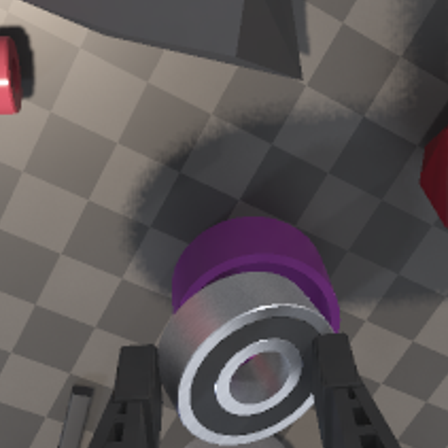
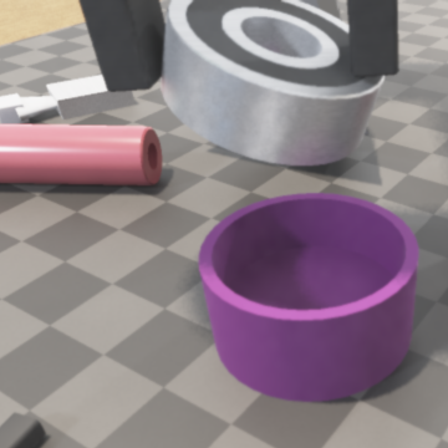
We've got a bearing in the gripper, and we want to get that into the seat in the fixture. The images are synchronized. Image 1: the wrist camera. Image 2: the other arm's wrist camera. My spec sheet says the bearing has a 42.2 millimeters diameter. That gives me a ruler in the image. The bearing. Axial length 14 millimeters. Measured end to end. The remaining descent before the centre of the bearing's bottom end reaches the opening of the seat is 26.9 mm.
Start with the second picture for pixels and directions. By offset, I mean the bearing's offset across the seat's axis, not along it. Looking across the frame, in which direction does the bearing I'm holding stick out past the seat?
To the left.

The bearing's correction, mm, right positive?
7 mm

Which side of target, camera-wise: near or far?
Far.

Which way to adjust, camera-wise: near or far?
Near.

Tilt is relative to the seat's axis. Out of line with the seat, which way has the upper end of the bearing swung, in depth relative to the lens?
Toward the lens

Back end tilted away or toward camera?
toward

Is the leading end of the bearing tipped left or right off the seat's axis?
left

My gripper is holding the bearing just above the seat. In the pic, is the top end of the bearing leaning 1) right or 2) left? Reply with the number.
1
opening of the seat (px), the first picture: [258, 327]
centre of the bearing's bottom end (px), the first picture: [236, 343]
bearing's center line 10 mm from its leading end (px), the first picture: [252, 367]
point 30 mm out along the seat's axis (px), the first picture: [272, 390]
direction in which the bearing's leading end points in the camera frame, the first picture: [-0.44, -0.54, 0.72]
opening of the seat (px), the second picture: [309, 247]
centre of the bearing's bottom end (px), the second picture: [267, 103]
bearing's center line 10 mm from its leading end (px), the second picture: [277, 58]
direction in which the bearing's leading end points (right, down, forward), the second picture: [-0.31, 0.67, 0.68]
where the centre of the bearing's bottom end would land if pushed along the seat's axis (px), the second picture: [278, 214]
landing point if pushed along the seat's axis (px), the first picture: [226, 289]
